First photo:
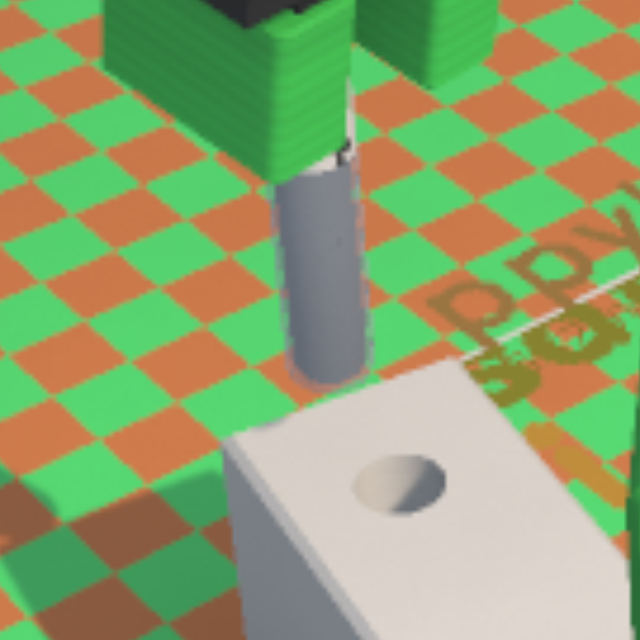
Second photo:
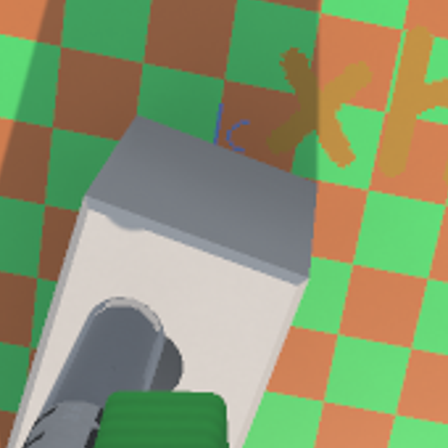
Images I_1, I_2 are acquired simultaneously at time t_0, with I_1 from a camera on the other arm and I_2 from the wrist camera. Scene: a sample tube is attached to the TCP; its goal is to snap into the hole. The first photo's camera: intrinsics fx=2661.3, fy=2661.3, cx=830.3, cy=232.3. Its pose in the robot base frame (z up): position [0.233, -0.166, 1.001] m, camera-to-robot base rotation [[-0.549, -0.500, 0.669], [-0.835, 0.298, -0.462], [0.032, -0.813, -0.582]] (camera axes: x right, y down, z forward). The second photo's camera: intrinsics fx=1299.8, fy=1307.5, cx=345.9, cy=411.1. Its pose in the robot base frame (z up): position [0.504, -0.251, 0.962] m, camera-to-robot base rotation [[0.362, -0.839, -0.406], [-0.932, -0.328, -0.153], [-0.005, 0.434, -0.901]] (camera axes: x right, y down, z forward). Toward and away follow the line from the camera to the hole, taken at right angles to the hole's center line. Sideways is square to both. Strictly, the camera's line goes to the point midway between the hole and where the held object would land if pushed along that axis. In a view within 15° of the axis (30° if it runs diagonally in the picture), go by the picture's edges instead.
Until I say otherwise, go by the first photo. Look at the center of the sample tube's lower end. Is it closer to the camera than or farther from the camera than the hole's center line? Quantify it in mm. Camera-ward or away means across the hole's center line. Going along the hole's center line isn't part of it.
6.6 mm farther

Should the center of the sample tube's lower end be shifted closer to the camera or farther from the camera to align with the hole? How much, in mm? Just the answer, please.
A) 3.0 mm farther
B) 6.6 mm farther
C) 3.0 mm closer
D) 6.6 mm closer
D

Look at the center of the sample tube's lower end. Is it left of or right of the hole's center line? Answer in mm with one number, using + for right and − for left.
-6.0

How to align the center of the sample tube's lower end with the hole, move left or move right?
right

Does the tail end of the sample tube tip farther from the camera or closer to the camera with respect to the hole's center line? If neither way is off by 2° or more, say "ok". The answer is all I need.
ok

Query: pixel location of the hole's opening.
(399, 484)

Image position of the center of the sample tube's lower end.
(331, 369)

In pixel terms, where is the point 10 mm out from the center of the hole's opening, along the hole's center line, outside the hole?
(394, 411)

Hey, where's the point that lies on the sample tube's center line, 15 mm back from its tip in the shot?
(320, 254)

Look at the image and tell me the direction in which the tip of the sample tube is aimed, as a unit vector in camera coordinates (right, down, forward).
[-0.03, 0.81, 0.58]

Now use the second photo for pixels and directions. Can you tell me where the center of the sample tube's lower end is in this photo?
(125, 331)

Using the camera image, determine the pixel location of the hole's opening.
(143, 364)

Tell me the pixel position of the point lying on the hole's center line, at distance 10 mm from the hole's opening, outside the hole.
(131, 399)

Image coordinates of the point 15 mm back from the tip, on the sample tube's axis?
(102, 387)

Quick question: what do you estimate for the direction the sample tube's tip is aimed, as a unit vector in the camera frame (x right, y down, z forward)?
[0.00, -0.43, 0.90]

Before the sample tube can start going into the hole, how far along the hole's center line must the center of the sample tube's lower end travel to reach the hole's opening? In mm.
11.1 mm

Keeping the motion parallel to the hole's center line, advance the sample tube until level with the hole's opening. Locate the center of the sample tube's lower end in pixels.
(140, 296)

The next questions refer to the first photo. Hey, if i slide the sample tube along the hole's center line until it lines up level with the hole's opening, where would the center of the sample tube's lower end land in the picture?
(339, 449)

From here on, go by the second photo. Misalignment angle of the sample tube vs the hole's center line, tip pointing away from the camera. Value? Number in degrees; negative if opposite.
0
